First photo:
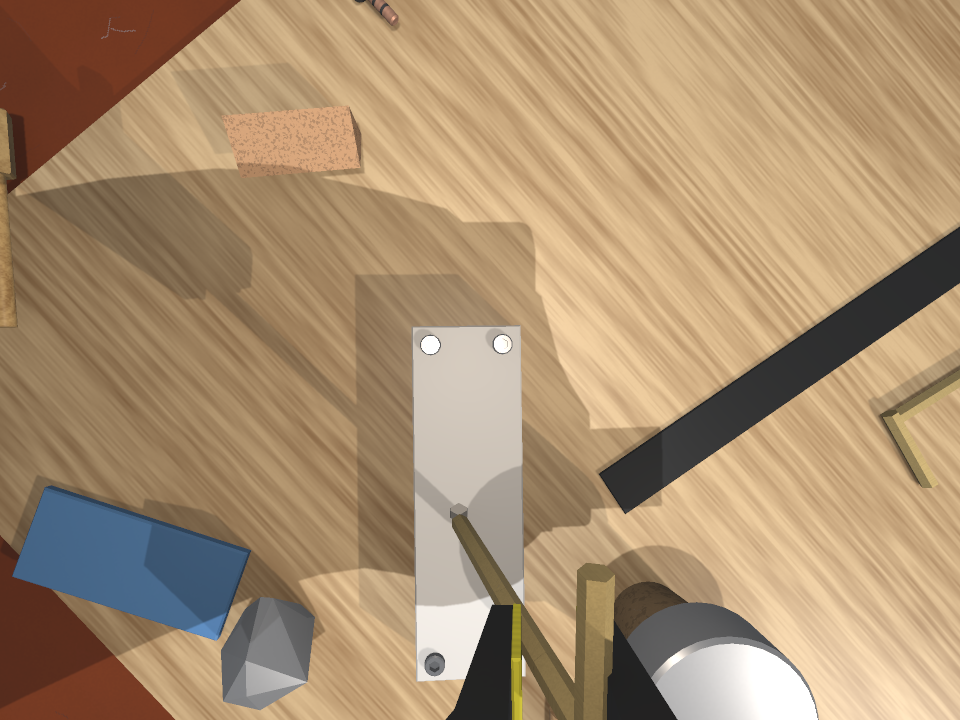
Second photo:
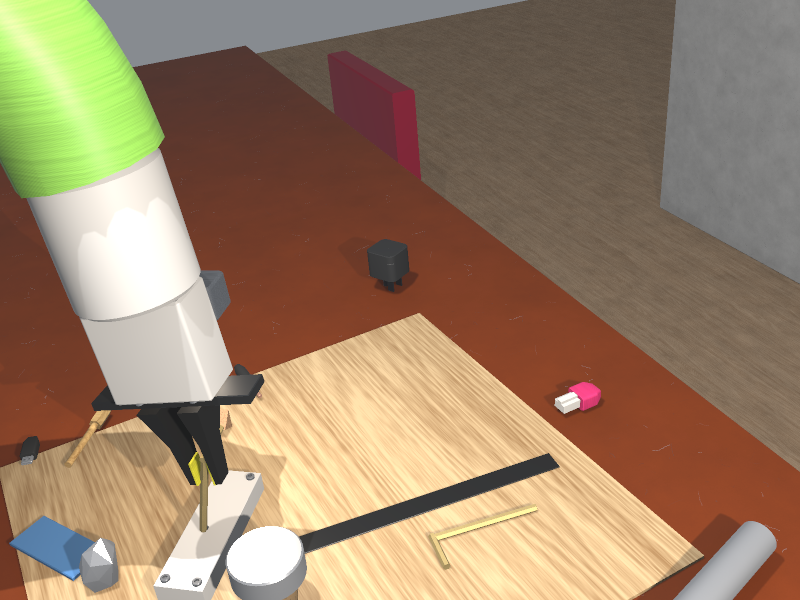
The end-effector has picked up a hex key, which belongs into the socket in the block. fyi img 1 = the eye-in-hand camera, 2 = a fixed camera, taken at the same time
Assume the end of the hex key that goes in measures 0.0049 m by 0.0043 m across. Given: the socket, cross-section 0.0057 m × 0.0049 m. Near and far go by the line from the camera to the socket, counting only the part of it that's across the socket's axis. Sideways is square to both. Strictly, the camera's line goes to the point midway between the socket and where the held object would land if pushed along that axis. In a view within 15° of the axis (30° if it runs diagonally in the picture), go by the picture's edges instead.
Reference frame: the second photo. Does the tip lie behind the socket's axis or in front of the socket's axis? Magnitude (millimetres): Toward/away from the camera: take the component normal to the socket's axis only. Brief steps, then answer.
The second photo: tip at (203, 529), socket at (204, 527)
The first photo: tip at (459, 521), socket at (458, 512)
Let g be the gap along the axis, d the offset away from the second photo's camera, and s the offset to the right in the second photo
s ≈ -1.2 mm
In the second photo it looks -0.8 mm out along the axis: 0.73 g + 0.68 d = -0.8
In the first photo it looks 2.5 mm out along the axis: 0.32 g - 0.78 d - 0.54 s = 2.5
Solving: g = 0.8 mm, d = -2.0 mm
Answer: 2.0 mm in front
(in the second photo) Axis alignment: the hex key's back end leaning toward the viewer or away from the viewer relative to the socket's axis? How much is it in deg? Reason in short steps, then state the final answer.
Tip at (203, 529)
50 mm back along its center line: (204, 480)
If it were straight, that would be at (186, 470)
The difference has a component of 11.7 px toward the viewer
At about 1.06 px/mm, that's 11.7 / 1.06 = 11.0 mm
Its back end leans asin(11.0 / 50) = 13° that way, so its tip points away from the viewer
Answer: 13 degrees toward
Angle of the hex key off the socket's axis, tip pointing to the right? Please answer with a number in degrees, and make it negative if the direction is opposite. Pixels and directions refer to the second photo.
-9
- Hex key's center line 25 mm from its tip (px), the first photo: (486, 567)
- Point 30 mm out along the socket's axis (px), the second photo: (195, 493)
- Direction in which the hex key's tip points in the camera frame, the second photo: [-0.15, 0.76, 0.63]
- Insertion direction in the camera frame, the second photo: [0.08, 0.85, 0.51]
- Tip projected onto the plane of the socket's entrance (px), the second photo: (203, 530)
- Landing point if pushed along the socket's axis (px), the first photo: (459, 520)
